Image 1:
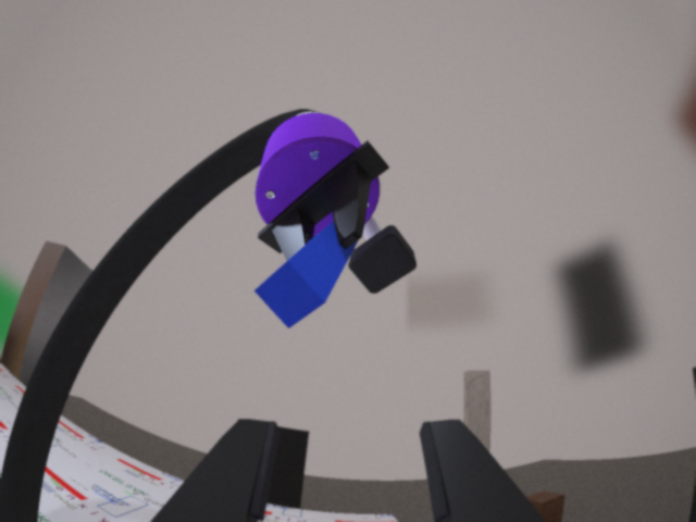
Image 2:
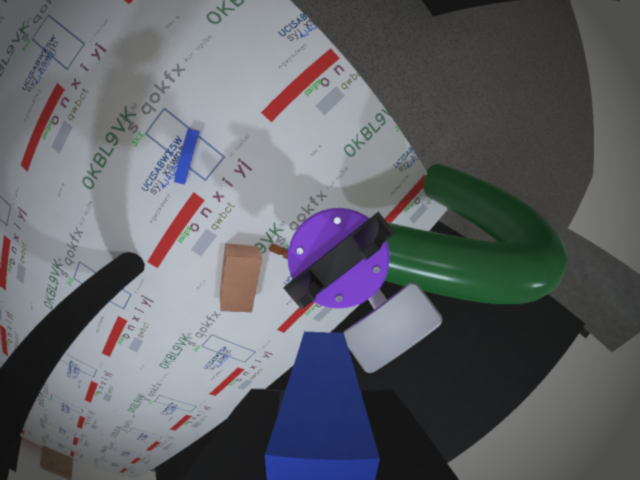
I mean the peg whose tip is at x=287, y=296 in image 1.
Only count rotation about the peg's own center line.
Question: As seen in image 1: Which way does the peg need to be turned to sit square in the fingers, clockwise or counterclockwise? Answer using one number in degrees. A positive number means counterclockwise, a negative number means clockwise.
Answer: -2
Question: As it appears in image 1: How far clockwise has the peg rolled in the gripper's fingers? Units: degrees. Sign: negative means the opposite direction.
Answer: -2
